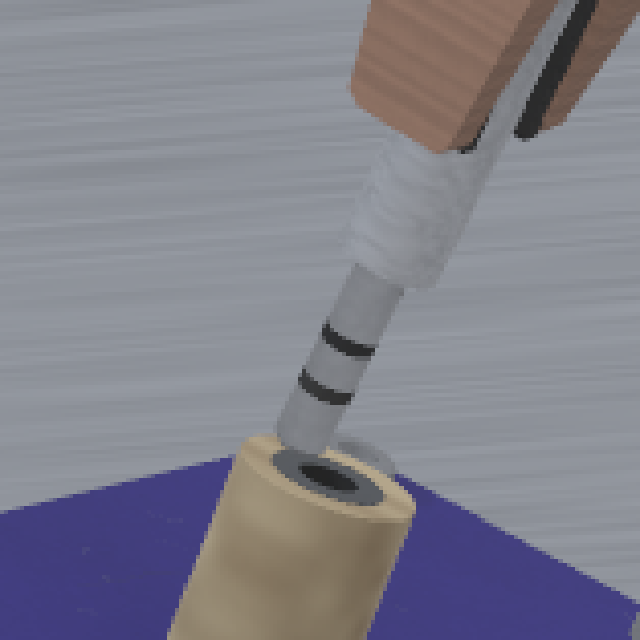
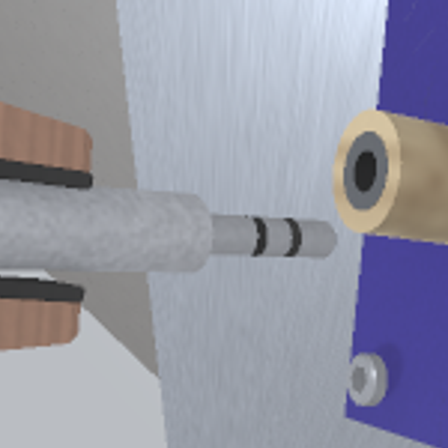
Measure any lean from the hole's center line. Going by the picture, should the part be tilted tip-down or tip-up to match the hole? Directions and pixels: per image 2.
tip-down
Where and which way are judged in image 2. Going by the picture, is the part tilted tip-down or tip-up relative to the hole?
tip-up
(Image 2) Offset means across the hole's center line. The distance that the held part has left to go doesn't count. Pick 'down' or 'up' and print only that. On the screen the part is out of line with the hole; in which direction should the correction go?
up
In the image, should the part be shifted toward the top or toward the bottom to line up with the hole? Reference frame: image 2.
Toward the top
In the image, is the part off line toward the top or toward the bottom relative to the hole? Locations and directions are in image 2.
Toward the bottom
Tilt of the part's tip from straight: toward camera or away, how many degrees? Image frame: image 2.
Away, 7°
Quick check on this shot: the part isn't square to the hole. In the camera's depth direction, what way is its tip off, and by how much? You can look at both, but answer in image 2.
Away from the camera, 7°
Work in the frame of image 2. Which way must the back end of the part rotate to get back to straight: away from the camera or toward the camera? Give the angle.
Away from the camera, 7°
